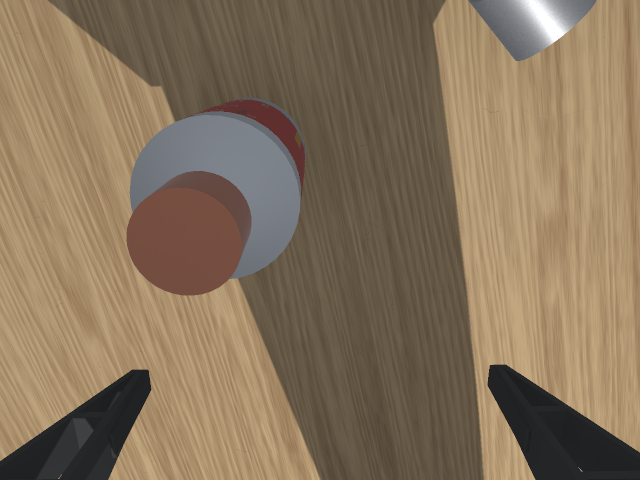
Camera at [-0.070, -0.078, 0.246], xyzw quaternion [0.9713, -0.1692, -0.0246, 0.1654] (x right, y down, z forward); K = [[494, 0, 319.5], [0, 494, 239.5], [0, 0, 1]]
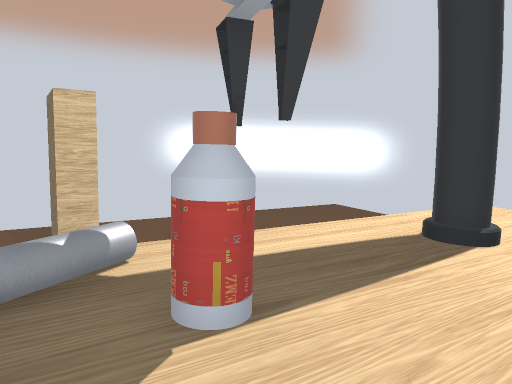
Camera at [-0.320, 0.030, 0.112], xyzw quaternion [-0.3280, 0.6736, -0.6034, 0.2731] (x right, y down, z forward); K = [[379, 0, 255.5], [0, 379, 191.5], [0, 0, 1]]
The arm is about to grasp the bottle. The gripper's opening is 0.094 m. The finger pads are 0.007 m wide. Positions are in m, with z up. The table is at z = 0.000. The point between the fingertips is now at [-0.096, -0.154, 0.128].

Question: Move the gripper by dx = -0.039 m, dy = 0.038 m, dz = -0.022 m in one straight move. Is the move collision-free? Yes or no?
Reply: Yes
